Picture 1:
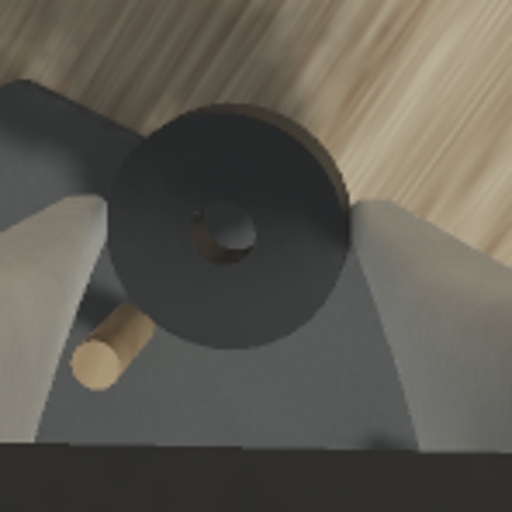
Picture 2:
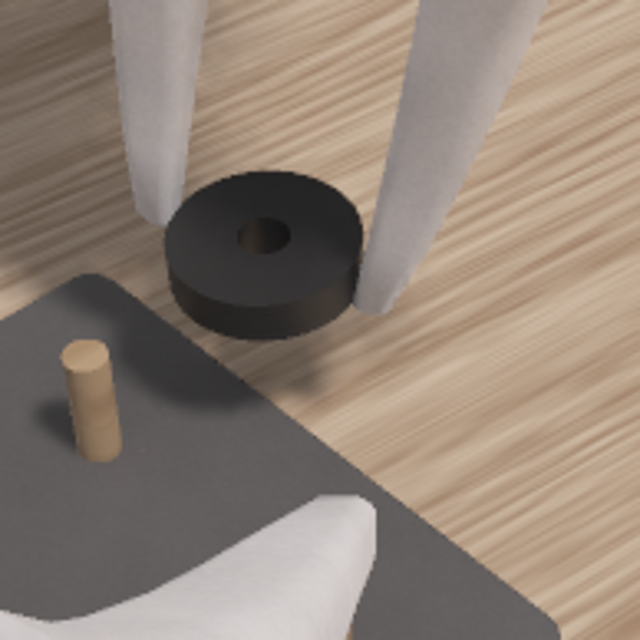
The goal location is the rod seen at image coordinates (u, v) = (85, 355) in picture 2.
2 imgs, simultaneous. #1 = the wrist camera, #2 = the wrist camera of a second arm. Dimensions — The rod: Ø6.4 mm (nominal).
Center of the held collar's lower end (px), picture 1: [235, 218]
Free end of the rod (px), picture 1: [95, 365]
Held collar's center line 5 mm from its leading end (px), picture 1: [226, 229]
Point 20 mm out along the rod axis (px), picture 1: [44, 422]
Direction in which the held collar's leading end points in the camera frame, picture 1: [0.24, -0.22, 0.94]
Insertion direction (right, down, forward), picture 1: [0.22, -0.19, 0.96]
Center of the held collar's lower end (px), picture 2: [267, 272]
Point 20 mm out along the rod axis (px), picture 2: [66, 244]
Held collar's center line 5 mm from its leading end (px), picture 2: [264, 246]
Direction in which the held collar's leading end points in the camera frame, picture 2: [0.00, 0.64, 0.77]
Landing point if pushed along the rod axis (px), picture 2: [269, 293]
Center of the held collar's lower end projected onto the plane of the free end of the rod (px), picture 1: [240, 211]
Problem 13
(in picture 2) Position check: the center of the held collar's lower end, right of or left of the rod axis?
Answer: Right
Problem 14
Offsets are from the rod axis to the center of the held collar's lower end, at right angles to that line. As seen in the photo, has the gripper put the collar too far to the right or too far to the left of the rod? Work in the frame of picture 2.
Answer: It has put it too far to the right.
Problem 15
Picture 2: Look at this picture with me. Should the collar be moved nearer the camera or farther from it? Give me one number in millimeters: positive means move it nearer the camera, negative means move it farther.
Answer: +8.9 mm
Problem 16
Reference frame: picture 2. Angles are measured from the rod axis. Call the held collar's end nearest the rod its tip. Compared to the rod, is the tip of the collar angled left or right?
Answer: Right.
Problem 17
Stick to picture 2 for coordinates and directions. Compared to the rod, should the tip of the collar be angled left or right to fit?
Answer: Left.
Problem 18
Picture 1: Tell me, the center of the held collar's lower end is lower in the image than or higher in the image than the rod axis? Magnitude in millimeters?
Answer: 20.7 mm higher
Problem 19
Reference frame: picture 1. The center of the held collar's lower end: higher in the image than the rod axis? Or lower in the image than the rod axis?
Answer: Higher
